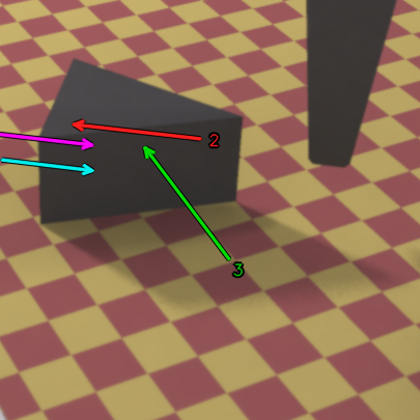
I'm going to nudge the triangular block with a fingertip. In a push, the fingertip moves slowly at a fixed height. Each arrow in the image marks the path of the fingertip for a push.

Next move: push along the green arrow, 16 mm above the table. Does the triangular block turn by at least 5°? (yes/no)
yes
